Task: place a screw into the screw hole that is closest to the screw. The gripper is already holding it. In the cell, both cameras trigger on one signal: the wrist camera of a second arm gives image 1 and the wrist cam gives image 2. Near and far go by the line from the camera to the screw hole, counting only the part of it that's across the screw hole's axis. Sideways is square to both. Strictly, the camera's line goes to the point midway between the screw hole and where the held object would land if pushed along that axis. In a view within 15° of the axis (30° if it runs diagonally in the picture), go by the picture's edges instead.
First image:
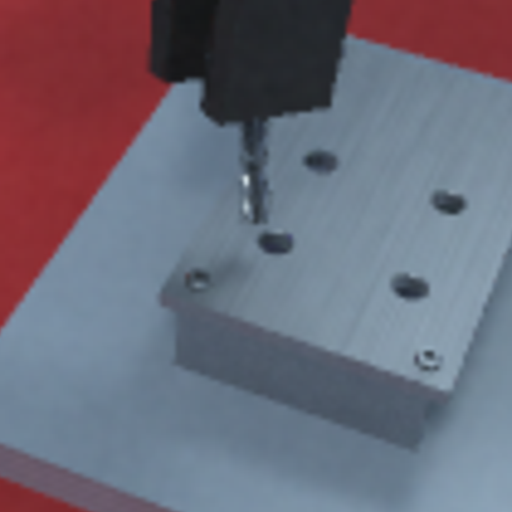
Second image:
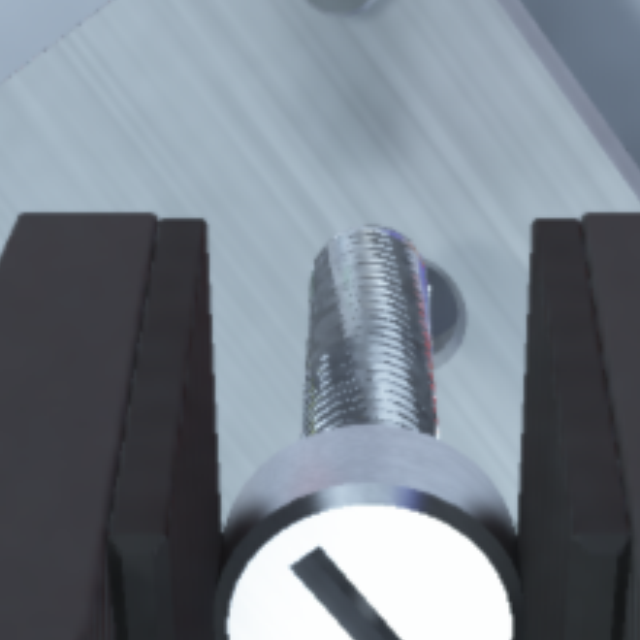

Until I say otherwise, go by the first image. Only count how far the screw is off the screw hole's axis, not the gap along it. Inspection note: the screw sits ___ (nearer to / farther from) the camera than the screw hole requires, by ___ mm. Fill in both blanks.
Nearer to, 3.5 mm
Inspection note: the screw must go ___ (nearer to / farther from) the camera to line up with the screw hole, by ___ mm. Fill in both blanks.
Farther from, 3.5 mm
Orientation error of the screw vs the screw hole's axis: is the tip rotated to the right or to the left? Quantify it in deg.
Right, 7.5°
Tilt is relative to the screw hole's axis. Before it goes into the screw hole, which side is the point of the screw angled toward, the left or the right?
It's angled toward the right.
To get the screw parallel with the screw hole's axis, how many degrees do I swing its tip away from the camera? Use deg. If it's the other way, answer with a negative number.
8.7
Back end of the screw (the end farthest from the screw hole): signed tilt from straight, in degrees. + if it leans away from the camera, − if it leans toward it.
8.7°
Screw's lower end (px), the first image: (255, 217)
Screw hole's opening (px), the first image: (276, 241)
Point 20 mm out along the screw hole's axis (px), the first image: (287, 162)
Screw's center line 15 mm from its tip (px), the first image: (254, 148)
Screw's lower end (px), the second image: (369, 278)
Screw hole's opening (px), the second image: (399, 314)
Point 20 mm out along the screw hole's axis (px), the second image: (320, 481)
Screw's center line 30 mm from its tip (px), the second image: (369, 573)
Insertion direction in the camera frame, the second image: [0.20, -0.43, 0.88]
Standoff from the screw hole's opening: 0.86 cm
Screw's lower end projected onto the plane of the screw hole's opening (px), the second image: (400, 218)
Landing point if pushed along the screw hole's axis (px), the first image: (251, 250)
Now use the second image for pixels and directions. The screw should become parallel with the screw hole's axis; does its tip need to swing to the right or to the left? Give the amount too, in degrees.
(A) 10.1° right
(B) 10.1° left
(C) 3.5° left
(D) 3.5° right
A
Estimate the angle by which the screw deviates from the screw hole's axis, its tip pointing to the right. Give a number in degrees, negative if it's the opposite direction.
-10.1
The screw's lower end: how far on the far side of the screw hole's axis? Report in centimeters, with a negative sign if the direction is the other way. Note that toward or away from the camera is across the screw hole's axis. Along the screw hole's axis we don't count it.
-0.52
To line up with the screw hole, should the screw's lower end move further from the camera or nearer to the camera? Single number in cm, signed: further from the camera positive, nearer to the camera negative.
0.52
